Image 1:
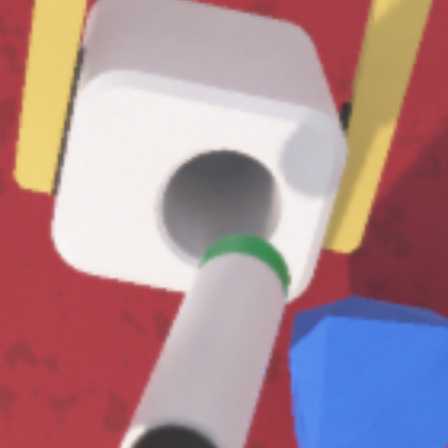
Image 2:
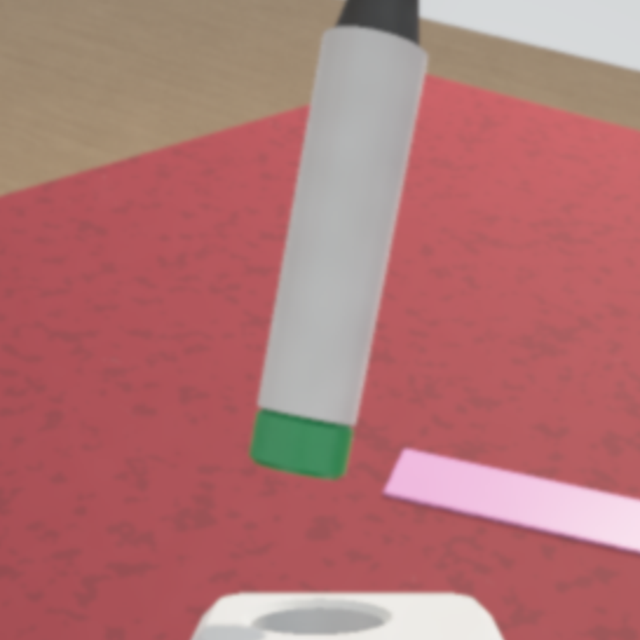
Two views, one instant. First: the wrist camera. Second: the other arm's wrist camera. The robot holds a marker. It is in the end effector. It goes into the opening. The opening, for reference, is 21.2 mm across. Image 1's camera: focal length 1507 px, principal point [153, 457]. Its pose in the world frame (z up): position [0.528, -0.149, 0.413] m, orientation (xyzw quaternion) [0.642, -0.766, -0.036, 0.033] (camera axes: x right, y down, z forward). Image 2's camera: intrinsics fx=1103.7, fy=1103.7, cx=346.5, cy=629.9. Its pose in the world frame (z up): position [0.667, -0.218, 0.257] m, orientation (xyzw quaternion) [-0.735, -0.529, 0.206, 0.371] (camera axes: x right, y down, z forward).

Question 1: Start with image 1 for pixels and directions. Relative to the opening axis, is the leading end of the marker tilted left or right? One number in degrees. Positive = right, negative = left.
11
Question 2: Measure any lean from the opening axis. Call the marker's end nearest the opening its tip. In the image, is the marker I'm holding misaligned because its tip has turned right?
Yes
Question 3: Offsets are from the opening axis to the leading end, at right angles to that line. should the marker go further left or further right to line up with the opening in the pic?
further left
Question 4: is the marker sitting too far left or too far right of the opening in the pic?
too far right
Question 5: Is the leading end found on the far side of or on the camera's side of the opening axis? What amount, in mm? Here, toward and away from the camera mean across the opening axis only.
2.6 mm to the far side
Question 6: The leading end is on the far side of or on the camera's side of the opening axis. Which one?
far side
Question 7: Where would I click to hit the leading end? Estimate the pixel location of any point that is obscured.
[245, 275]
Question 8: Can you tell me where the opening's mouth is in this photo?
[222, 210]
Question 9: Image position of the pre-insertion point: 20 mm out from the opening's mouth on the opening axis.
[227, 256]
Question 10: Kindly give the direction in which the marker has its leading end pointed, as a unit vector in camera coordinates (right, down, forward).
[0.20, -0.51, 0.84]
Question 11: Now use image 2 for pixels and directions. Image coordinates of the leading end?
[295, 471]
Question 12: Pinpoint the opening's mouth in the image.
[317, 615]
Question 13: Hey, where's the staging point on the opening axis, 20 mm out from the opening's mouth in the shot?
[316, 488]
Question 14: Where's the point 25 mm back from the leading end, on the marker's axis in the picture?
[327, 304]
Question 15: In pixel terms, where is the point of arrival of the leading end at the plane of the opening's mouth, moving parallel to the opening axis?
[297, 613]
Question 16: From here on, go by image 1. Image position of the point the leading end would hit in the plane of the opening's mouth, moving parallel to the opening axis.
[238, 222]
